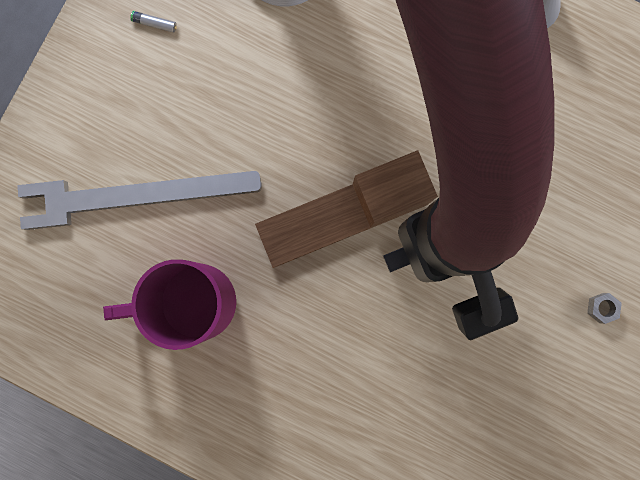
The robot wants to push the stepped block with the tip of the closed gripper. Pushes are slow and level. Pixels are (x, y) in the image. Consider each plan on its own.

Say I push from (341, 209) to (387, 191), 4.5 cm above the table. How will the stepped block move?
It slides along with almost no turn.

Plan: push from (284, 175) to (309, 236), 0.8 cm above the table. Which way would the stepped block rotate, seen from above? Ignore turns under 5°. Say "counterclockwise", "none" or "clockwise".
counterclockwise

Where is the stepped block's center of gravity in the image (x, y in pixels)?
(371, 200)

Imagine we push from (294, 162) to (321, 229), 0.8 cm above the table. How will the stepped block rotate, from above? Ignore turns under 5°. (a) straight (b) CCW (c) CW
b

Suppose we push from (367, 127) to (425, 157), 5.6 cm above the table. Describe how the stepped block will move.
It slides, and turns clockwise by about 15° (seen from above).

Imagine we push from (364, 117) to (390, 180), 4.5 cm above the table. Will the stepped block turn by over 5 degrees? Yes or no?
Yes

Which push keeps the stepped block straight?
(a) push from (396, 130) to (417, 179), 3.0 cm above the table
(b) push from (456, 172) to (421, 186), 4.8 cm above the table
(b)

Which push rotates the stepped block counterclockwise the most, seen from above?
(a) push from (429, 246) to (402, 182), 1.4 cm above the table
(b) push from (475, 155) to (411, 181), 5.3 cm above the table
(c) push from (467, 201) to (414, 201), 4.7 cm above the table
(a)
